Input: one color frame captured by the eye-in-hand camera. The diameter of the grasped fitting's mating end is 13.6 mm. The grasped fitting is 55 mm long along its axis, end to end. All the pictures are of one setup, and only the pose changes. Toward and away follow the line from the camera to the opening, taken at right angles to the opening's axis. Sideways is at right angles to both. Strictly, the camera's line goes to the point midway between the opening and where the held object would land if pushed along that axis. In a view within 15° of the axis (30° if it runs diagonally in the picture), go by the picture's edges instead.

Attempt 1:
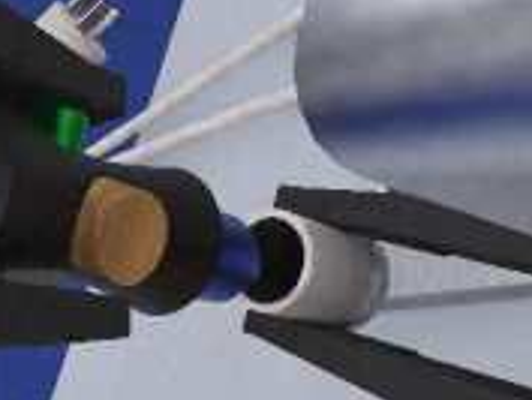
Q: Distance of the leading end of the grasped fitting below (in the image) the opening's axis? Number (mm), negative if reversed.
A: 1.7
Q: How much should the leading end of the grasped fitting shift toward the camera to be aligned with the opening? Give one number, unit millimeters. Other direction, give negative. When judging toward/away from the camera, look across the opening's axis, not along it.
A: -0.9
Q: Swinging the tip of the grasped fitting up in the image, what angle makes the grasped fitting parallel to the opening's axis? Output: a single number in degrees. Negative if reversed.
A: 1.4
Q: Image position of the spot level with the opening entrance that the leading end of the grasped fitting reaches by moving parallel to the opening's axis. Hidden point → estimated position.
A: (269, 272)

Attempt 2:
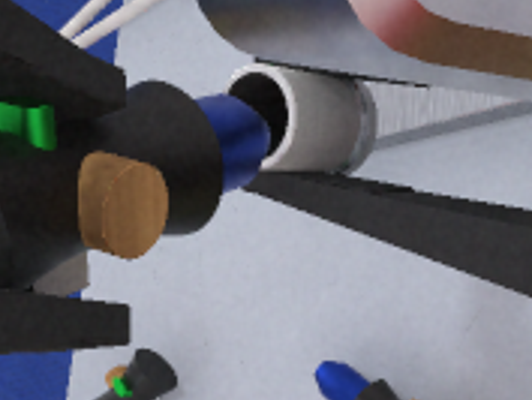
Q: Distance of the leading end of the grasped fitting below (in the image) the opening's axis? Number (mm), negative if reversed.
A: 2.7
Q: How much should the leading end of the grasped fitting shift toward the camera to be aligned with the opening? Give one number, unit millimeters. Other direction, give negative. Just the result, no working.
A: -10.7
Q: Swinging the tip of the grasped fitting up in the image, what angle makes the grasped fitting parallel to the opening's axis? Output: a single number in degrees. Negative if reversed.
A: -11.9
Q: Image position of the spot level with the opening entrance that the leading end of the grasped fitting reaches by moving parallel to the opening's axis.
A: (302, 138)

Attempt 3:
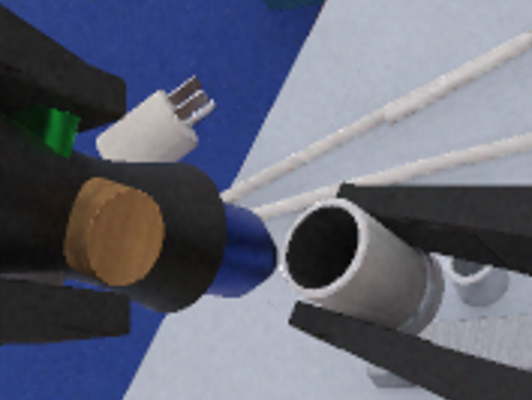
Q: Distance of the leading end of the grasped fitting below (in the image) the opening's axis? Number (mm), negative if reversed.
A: 6.7
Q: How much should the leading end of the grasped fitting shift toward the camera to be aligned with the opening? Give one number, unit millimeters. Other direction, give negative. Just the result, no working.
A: 0.5
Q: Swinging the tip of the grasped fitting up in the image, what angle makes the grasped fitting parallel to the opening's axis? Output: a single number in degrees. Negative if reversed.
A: -9.9
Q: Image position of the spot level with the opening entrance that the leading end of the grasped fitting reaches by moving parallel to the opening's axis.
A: (299, 280)

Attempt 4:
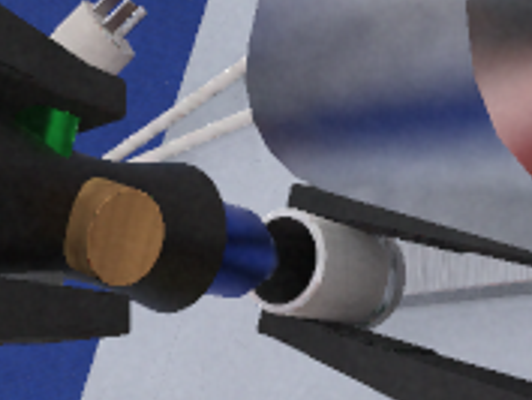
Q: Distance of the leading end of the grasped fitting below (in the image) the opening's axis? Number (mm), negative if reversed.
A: 0.4
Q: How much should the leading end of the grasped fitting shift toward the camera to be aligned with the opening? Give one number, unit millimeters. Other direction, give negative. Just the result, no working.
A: -1.9
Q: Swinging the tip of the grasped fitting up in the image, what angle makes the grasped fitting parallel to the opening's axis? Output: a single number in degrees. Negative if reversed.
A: 0.0
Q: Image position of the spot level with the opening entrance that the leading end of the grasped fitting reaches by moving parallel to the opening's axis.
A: (288, 265)

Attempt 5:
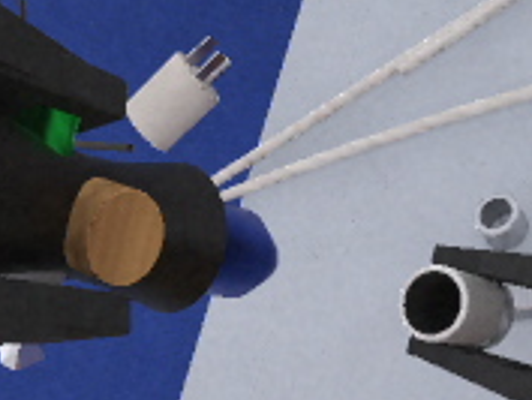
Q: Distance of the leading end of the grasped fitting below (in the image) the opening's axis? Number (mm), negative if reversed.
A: -1.2
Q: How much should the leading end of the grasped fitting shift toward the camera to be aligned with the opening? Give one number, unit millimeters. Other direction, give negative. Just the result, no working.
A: -3.5
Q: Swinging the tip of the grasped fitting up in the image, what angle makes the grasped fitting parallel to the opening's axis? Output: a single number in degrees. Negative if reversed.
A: 0.0
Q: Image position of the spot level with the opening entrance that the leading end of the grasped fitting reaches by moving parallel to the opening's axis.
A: (446, 300)

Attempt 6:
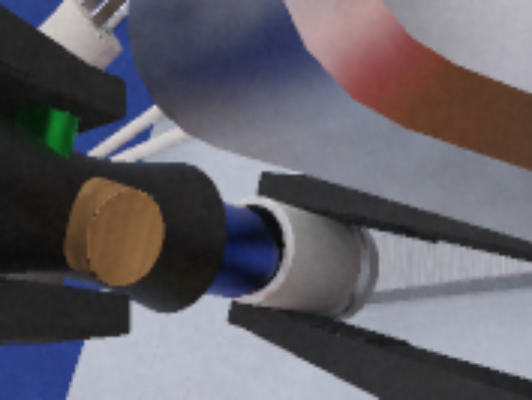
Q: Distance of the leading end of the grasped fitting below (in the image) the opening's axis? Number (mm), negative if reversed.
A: 1.0
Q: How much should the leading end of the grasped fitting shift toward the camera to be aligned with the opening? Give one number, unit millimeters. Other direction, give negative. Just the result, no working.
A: -5.2
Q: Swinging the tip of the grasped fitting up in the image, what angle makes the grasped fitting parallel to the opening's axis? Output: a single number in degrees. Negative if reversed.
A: 0.0
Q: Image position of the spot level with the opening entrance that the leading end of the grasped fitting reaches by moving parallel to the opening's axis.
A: (271, 261)

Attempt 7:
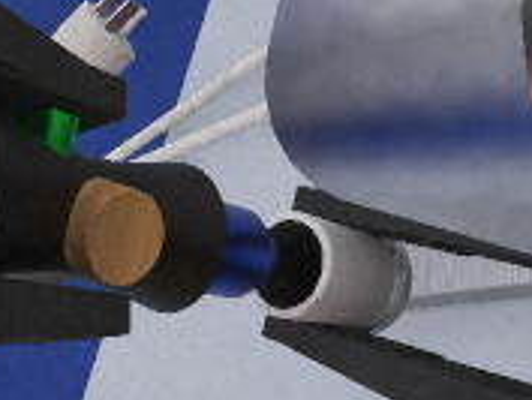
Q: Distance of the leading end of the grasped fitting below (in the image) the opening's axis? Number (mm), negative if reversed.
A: 0.0
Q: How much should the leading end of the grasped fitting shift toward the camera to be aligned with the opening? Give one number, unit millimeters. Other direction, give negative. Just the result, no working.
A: 0.0
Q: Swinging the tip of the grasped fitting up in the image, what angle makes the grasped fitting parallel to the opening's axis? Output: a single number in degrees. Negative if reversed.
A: 0.0
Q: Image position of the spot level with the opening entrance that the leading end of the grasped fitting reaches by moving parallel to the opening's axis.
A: (286, 264)

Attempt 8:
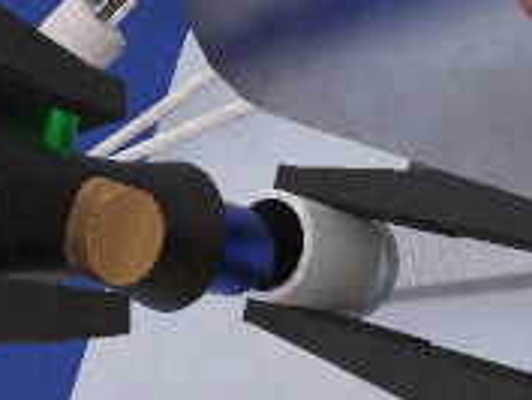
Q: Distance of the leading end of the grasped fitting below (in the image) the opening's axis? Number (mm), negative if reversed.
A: 2.1
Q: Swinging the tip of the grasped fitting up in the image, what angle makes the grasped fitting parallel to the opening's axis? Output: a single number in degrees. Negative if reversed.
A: -0.3
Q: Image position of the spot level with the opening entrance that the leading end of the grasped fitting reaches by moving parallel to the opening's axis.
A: (263, 258)
